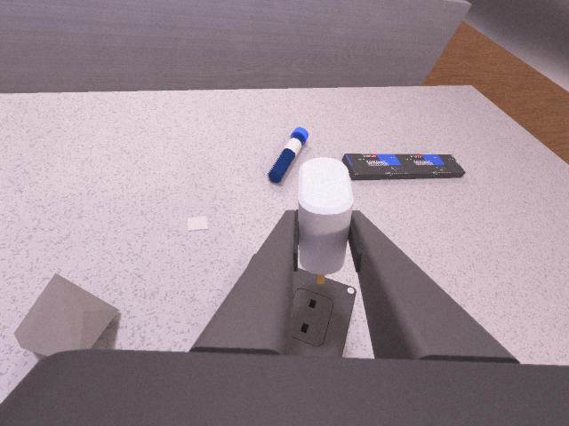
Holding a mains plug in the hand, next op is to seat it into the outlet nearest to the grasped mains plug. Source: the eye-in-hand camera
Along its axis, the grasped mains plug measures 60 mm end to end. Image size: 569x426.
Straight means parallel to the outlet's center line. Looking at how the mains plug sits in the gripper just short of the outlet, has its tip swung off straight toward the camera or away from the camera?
Its tip has swung 4° toward the camera.
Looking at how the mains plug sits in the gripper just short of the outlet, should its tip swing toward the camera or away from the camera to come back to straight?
Its tip should swing 4° away from the camera.
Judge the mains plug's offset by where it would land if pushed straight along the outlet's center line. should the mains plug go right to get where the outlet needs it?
yes
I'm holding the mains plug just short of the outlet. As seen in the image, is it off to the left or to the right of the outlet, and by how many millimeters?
To the left, 2.9 mm
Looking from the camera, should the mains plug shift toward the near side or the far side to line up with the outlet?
Far side
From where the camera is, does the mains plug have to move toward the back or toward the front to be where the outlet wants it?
back
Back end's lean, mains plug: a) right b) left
b
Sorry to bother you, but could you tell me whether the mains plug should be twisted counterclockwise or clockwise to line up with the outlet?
Clockwise
